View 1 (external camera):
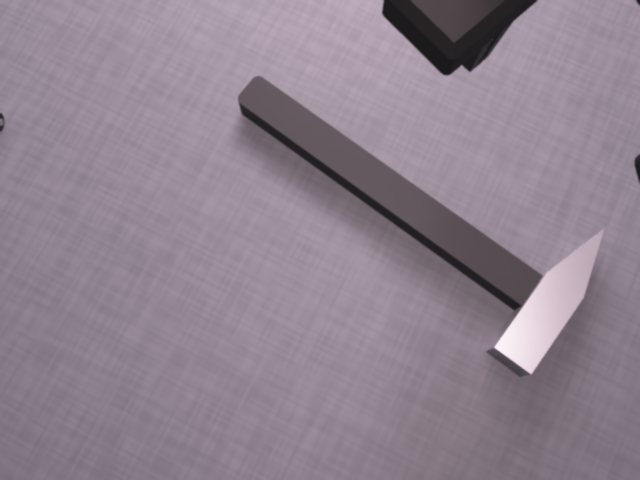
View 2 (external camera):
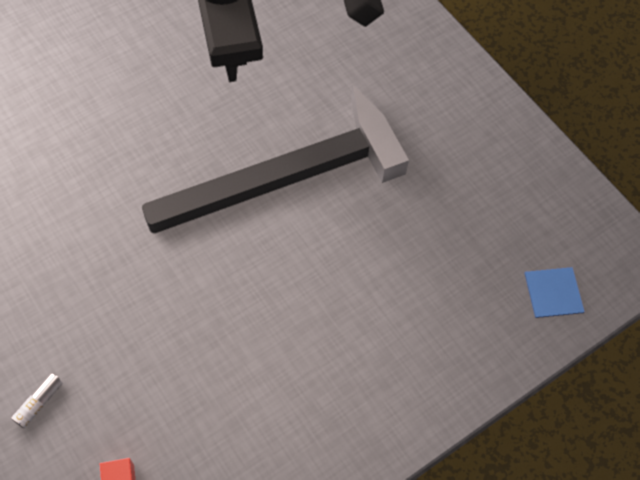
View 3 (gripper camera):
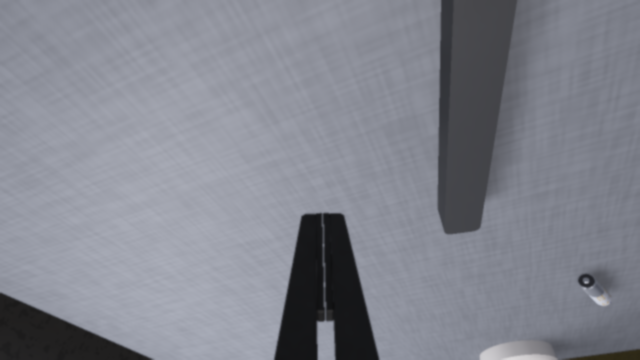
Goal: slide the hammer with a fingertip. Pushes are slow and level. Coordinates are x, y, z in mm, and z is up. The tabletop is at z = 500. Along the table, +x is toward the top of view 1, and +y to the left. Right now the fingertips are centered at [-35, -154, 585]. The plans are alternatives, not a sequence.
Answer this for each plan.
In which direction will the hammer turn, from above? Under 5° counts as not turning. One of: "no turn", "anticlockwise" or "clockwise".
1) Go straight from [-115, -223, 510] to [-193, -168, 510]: anticlockwise
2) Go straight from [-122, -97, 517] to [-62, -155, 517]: clockwise
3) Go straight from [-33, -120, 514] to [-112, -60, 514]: anticlockwise
